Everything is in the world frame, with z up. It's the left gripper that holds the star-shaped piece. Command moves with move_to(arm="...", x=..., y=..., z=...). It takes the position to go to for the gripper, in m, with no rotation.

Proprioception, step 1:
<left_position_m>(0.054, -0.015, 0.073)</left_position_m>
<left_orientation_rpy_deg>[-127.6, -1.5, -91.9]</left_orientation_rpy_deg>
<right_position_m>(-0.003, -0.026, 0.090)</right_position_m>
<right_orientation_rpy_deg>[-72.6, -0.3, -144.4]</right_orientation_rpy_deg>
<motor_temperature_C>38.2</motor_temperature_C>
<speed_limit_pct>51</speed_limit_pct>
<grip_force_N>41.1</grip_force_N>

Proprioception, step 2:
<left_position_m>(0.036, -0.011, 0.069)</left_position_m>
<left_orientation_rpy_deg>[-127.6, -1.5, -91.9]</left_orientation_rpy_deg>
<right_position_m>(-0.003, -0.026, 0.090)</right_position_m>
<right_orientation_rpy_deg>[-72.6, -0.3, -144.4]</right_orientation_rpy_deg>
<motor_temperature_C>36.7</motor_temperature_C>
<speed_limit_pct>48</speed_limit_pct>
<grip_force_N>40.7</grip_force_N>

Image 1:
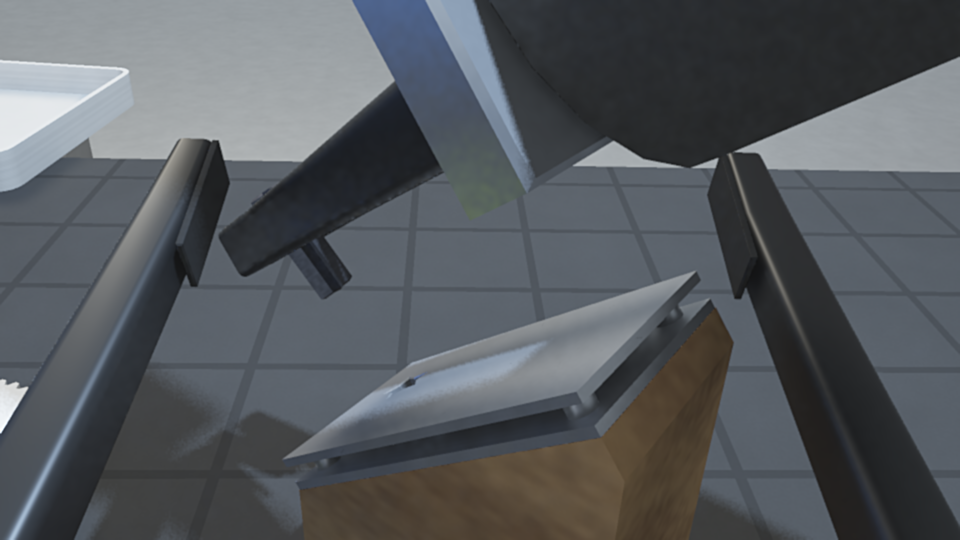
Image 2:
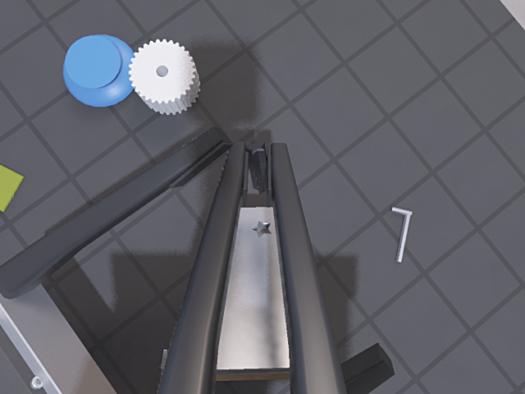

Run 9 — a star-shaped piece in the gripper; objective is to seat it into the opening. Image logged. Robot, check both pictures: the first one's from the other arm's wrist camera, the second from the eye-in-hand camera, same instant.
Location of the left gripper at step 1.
(0.054, -0.015, 0.073)
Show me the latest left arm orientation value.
[-127.6, -1.5, -91.9]
